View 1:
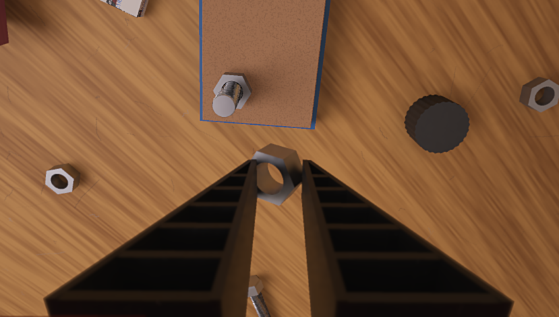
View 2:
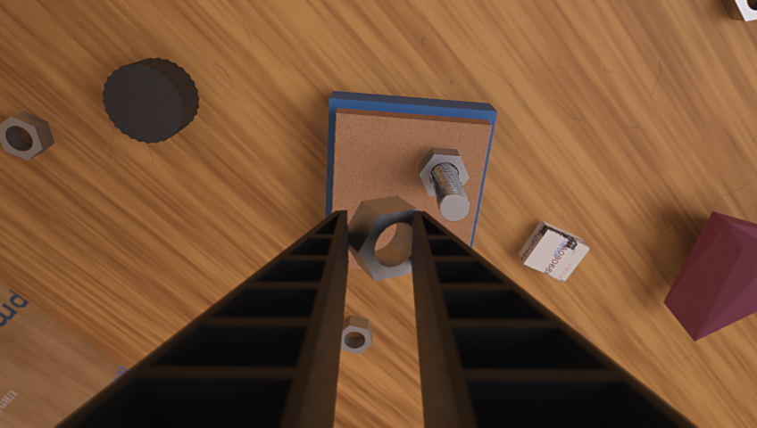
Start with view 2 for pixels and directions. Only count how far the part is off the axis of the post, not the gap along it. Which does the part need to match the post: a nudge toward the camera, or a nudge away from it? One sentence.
It needs a nudge away from the camera.
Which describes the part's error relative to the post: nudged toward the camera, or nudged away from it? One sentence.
It's nudged toward the camera.
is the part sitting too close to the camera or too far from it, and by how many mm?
too close to the camera, 19.0 mm
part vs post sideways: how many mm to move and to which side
25.6 mm, right
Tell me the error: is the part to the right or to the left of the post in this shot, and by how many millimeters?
To the left, 25.6 millimeters
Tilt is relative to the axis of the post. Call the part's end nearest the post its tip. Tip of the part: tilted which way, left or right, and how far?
29.4° to the left
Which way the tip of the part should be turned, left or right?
It should be turned to the right.
